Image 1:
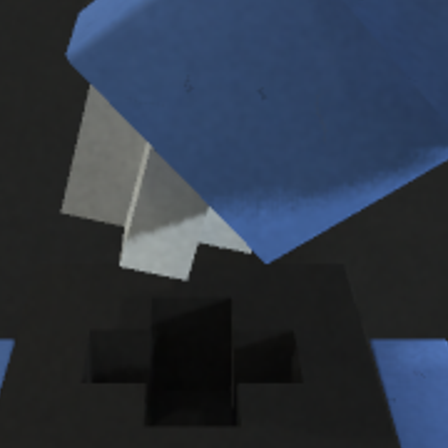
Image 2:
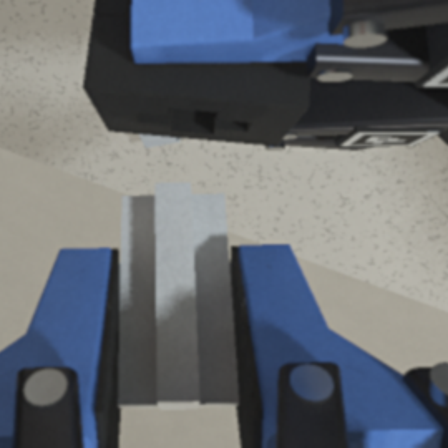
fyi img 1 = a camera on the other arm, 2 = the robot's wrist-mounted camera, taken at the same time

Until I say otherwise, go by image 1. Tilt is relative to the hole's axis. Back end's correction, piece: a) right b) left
b

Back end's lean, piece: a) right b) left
a

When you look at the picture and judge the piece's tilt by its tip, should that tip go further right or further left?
The tip should go further right.

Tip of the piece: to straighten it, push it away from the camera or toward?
Toward

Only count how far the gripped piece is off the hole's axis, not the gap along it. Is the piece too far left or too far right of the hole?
left

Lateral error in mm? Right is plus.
-2.9 mm

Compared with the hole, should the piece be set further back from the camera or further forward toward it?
Further forward

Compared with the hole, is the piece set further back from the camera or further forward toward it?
Further back

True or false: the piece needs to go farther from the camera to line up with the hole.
False
